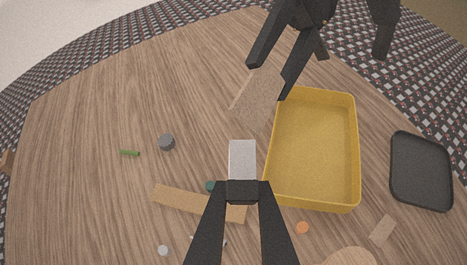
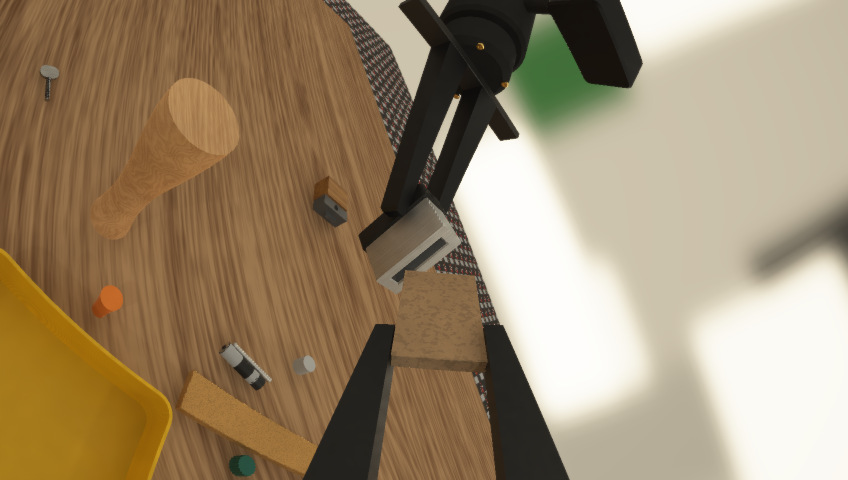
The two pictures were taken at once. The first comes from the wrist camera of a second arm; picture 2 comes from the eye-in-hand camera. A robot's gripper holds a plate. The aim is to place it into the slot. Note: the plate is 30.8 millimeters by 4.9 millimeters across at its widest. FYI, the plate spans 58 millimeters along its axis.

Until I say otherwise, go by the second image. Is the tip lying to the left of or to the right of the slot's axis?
Right

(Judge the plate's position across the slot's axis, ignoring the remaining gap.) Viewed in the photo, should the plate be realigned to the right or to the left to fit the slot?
Left

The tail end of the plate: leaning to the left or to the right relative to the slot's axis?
Left

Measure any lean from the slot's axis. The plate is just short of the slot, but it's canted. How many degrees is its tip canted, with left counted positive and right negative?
-13°

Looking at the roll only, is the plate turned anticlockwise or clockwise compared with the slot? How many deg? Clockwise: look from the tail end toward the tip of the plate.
Clockwise, 43°

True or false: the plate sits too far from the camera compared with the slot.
False

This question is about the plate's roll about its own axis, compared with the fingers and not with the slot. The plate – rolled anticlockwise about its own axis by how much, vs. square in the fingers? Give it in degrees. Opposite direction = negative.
-5

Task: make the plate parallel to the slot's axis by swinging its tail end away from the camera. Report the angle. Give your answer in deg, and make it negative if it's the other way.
+23
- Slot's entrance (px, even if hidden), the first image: [242, 149]
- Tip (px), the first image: [244, 123]
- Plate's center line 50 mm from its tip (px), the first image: [270, 75]
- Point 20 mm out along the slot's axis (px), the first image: [242, 123]
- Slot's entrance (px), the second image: [419, 261]
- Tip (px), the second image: [439, 277]
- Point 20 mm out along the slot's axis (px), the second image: [433, 291]
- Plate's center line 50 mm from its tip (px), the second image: [438, 349]
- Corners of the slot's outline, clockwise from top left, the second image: [391, 278], [441, 238], [447, 244], [398, 283]
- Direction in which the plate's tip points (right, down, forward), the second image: [0.04, -0.39, 0.92]
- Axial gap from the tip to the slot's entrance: 17.2 mm
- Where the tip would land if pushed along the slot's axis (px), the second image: [427, 253]
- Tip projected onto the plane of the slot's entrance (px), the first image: [244, 147]

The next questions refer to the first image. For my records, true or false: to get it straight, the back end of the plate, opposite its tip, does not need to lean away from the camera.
True
